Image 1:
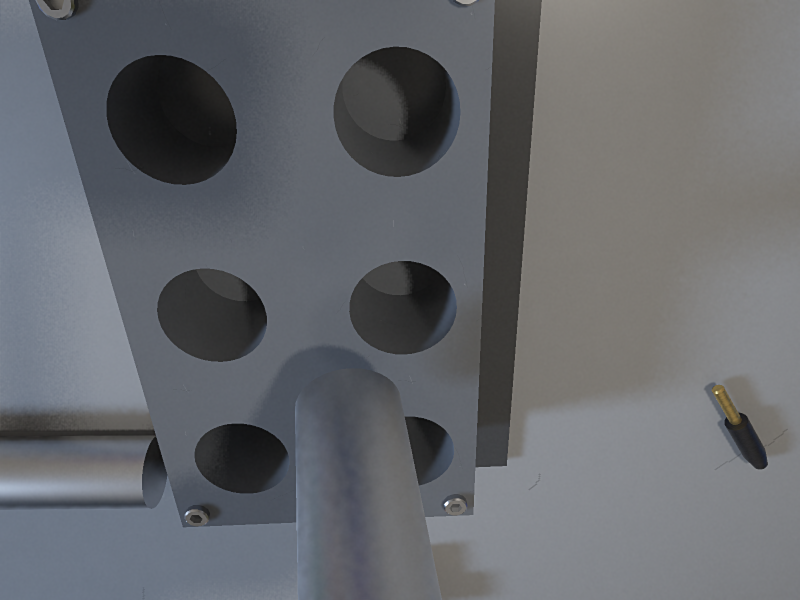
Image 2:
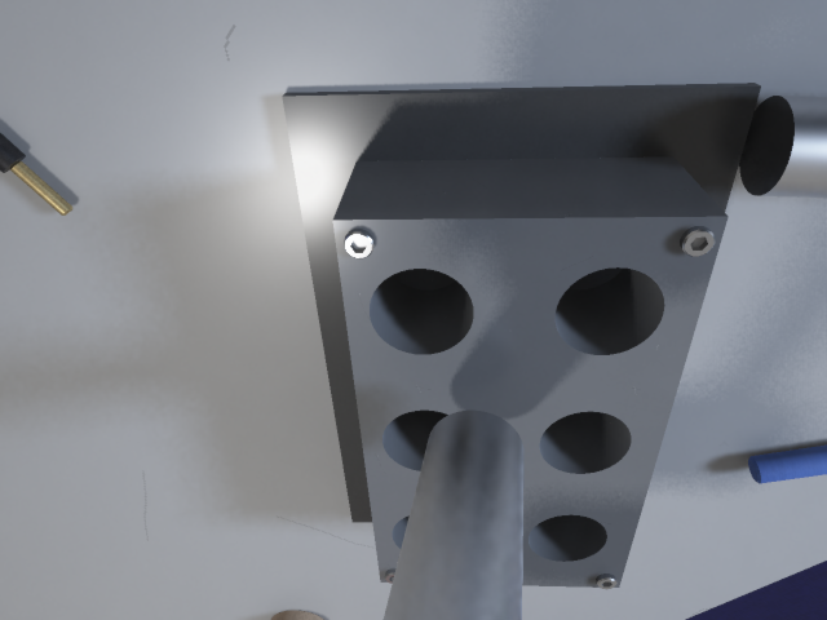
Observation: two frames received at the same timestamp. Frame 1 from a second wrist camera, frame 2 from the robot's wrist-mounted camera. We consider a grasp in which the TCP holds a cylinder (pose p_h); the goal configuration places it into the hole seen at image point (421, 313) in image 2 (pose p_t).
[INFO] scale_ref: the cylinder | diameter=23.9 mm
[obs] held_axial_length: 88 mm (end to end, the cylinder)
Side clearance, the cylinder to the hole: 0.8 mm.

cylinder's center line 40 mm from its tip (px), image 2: (457, 588)
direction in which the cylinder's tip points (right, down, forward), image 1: [-0.15, -0.60, 0.78]
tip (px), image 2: (475, 450)
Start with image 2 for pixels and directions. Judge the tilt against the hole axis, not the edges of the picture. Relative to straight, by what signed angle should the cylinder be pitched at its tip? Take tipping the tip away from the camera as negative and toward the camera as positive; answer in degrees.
+8.8°
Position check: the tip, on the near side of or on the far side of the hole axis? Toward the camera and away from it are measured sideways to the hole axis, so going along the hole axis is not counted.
far side
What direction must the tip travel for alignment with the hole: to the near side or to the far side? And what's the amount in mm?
near side, 29.7 mm
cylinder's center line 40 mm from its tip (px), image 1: (367, 577)
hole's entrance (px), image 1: (407, 453)
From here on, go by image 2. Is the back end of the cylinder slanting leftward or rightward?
It slants leftward.
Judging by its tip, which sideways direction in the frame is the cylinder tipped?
Right
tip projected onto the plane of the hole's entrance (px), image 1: (351, 365)
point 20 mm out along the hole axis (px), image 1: (410, 510)
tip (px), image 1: (348, 407)
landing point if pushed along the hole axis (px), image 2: (473, 403)
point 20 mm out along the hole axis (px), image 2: (416, 366)
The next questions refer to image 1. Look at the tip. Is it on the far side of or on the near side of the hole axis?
near side
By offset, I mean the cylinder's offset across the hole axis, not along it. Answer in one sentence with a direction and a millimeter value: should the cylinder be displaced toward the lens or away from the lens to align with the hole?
It should be displaced 29.2 mm away from the lens.
